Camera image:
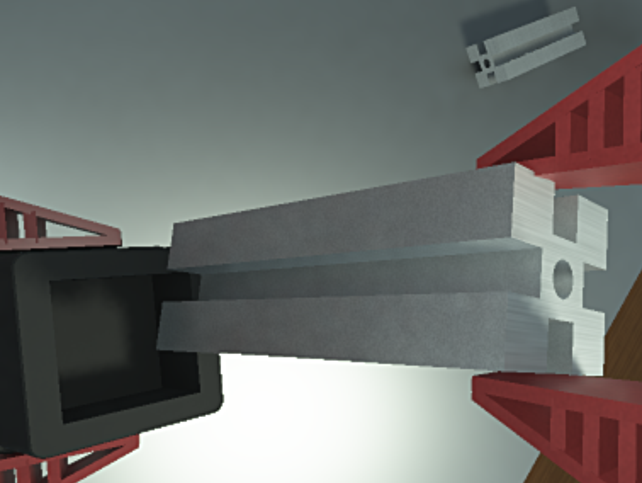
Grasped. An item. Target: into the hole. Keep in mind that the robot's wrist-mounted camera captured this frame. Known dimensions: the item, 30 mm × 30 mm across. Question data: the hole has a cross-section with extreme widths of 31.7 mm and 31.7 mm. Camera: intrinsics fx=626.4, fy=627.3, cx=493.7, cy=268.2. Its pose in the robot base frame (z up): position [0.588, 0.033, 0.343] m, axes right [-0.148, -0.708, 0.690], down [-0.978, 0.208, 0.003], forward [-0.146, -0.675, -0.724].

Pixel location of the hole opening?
(131, 341)
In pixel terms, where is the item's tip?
(224, 293)
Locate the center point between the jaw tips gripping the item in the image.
(493, 279)
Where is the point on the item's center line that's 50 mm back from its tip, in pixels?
(356, 288)
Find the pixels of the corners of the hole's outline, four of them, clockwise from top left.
(49, 280), (189, 271), (200, 392), (62, 424)
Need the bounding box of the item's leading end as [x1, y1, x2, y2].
[156, 223, 281, 355]
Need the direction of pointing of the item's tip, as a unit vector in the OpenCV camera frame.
[-0.80, 0.05, 0.59]
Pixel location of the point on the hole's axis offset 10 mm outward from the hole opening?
(152, 342)
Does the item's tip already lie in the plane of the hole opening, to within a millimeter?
No
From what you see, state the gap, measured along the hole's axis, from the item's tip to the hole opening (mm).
10.5 mm
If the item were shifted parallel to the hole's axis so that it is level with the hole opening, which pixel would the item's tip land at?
(201, 294)
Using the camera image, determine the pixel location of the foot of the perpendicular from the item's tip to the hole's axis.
(153, 342)
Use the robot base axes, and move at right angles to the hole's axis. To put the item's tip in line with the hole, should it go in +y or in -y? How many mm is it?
+y, 19.3 mm
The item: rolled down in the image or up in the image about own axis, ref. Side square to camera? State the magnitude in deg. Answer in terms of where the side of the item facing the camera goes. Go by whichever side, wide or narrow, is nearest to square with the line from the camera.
Up, 10 degrees
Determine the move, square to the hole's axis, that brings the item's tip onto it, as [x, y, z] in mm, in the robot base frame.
[-6.7, 19.3, 4.0]
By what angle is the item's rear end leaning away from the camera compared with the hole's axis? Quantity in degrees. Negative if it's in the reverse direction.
-1
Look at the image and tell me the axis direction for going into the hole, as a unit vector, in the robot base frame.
[-0.01, 0.20, -0.98]
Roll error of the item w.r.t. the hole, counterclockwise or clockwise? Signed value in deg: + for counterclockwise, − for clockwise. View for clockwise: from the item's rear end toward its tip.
-13
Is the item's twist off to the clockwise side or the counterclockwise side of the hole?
clockwise
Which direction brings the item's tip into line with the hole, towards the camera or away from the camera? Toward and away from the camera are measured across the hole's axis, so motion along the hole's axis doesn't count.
Towards
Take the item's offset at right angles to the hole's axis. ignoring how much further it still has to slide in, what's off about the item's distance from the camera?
it's too far
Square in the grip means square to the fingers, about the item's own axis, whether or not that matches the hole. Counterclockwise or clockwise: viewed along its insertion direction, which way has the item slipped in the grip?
It has slipped clockwise in the grip.
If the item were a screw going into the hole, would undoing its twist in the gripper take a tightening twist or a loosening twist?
It would take a loosening twist of 8 degrees.
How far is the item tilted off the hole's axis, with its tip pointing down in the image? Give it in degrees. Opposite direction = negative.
0
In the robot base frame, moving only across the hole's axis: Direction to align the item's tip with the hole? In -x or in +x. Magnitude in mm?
-x, 6.7 mm
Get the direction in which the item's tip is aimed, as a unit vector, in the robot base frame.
[-0.01, 0.18, -0.98]
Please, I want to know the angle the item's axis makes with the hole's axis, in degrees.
1 degree
